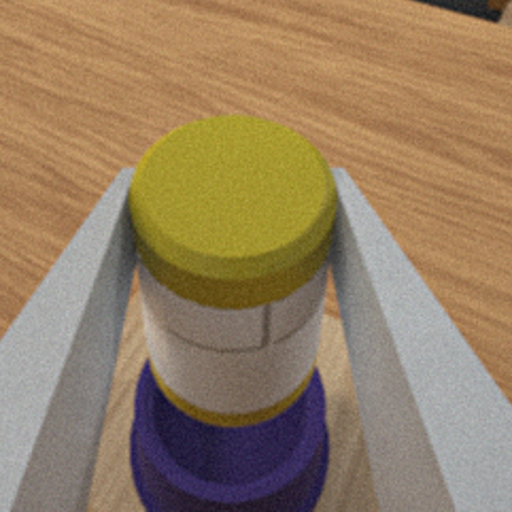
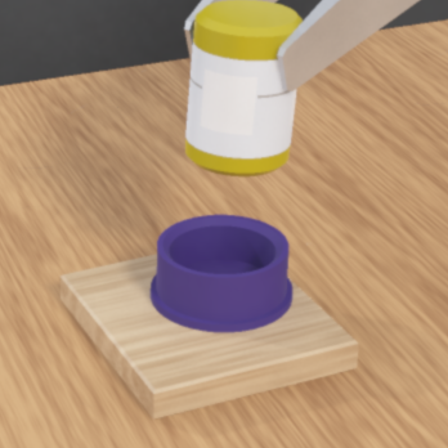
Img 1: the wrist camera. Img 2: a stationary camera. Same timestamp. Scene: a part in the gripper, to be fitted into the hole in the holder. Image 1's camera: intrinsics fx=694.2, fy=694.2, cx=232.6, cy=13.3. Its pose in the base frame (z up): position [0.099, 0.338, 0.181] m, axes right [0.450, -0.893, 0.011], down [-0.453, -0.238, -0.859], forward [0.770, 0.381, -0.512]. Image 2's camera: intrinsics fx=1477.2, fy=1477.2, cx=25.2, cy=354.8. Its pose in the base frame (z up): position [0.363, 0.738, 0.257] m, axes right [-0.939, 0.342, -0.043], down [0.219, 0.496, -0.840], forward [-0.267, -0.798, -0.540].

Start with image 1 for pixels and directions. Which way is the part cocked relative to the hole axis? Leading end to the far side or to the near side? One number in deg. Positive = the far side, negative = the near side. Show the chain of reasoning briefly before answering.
If it were straight, the part would be seen about 34° from end-on
It's seen about 29° from end-on
Its top leans 34 - 29 = 5° to the near side, so its leading end points to the far side
=> 5

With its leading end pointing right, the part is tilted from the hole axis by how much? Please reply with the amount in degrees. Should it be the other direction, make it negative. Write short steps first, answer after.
Leading end at (233, 343)
30 mm back along its center line: (233, 242)
If it were straight, that would be at (234, 230)
The difference has a component of 1.8 px left
At about 6.14 px/mm, that's 1.8 / 6.14 = 0.3 mm
Its top leans asin(0.3 / 30) = 1° that way, so its leading end points right
=> 1

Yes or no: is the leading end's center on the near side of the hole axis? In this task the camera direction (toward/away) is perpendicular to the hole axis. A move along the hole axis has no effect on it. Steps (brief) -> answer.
Image 1: leading end at (233, 343), hole at (230, 395)
Image 2: leading end at (236, 159), hole at (222, 244)
Let g be the gap along the axis, d the offset away from image 1's camera, and s the offset to the right in image 1
s ≈ 0.4 mm
In image 1 it looks 8.6 mm out along the axis: 0.51 g + 0.86 d = 8.6
In image 2 it looks 26.0 mm out along the axis: 0.88 g - 0.38 d + 0.29 s = 26.0
Solving: g = 26.9 mm, d = -5.9 mm
=> Yes
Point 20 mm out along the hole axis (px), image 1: (231, 337)
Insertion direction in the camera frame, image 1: [-0.01, 0.86, 0.51]
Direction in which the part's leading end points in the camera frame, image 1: [0.00, 0.82, 0.58]
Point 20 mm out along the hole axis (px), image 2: (224, 186)
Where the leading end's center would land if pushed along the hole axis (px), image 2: (233, 237)
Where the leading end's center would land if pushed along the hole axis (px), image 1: (231, 423)
